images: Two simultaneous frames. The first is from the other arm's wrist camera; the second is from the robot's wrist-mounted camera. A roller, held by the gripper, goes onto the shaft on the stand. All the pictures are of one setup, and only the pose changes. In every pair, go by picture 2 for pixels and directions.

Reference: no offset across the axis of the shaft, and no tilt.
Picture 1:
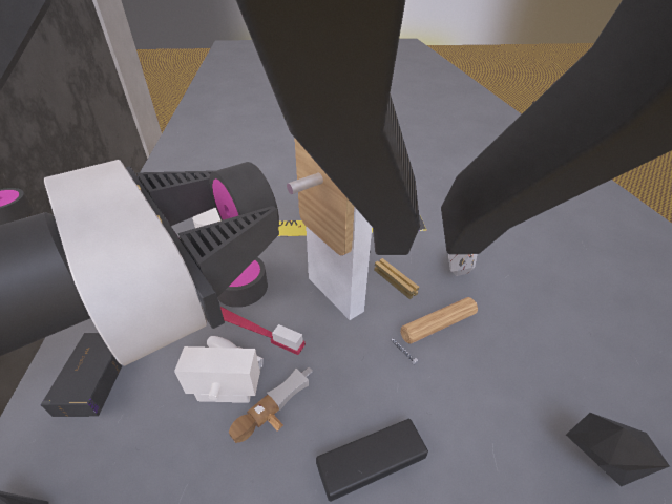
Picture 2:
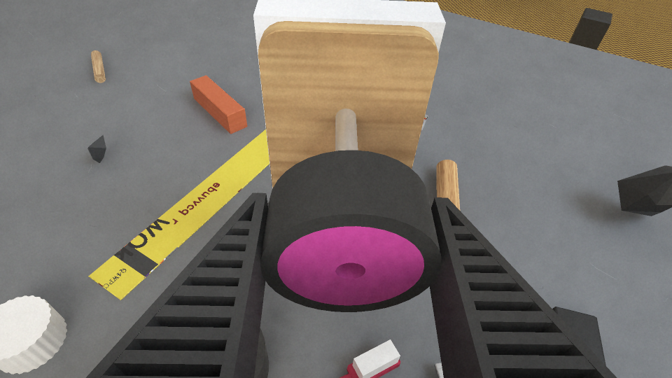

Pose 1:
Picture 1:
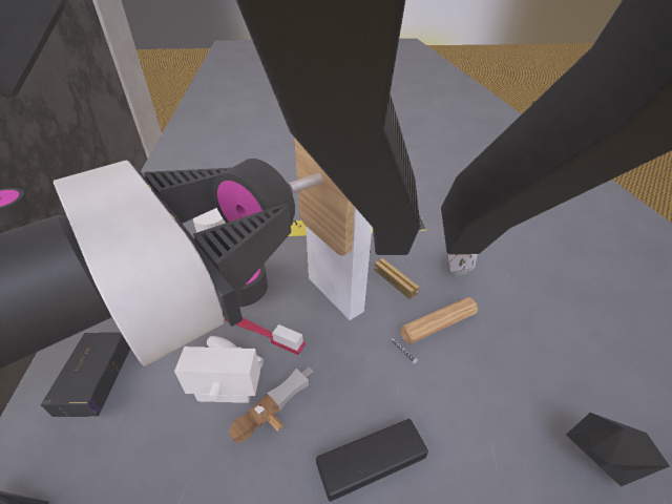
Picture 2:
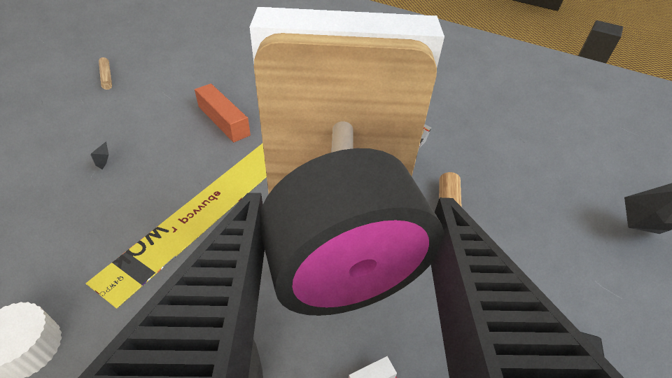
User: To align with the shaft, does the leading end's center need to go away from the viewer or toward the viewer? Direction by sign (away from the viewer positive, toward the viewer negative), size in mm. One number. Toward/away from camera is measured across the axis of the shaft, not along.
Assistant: 1.3
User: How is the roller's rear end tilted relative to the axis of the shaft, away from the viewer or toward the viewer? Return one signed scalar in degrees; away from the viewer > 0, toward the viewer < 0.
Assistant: 2
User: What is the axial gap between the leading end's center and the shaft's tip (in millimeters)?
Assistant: 15.7

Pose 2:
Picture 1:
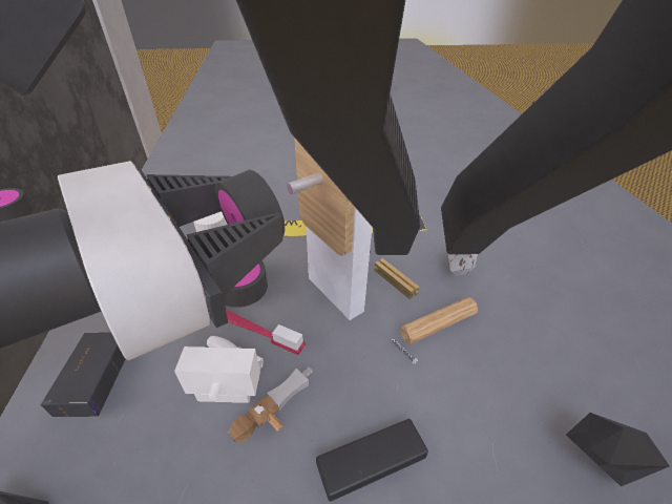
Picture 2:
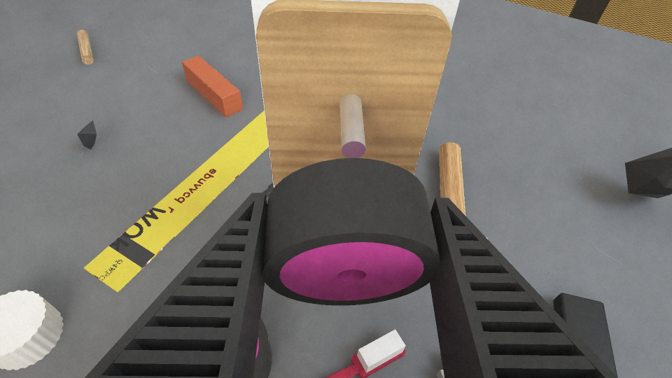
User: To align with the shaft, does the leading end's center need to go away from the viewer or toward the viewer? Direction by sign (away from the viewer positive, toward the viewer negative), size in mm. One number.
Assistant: -6.1
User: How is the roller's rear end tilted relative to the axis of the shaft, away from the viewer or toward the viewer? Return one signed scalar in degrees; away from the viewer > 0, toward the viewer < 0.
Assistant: 5
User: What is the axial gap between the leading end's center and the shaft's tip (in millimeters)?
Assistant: 16.9

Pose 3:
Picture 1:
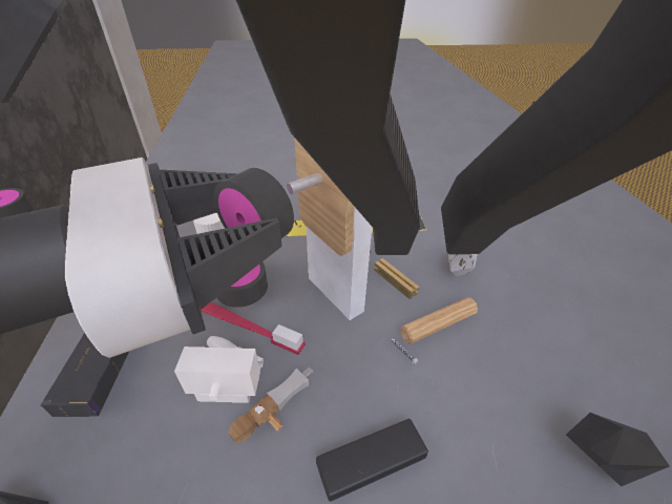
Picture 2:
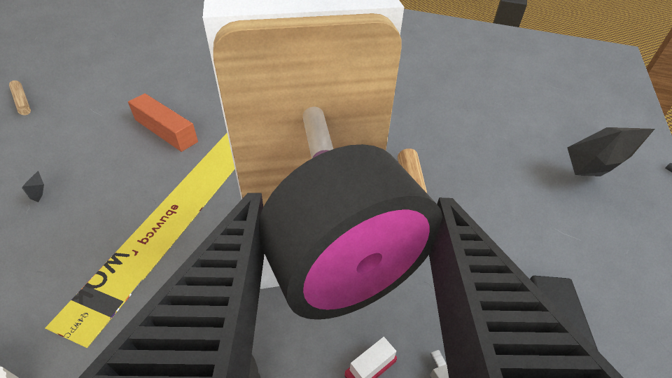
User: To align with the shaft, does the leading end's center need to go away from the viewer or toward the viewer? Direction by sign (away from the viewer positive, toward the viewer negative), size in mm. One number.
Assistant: -4.3
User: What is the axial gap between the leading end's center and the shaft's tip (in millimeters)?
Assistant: 16.5

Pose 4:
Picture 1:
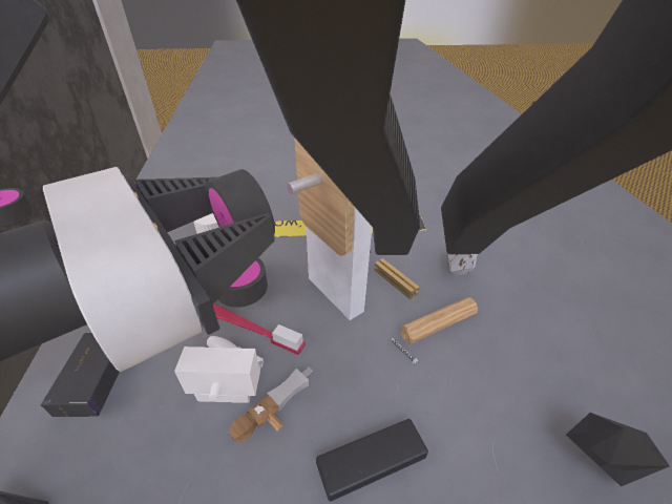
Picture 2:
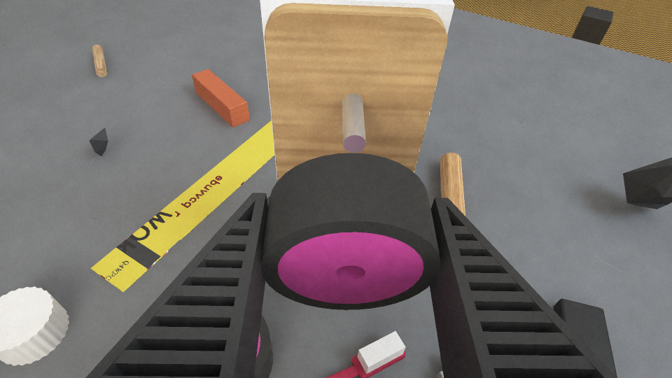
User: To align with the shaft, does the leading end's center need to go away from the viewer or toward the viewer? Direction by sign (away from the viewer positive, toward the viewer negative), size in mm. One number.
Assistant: -4.4
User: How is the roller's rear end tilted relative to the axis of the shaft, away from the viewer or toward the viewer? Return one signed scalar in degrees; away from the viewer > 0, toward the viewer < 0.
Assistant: 3
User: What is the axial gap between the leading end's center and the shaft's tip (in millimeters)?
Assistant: 22.8
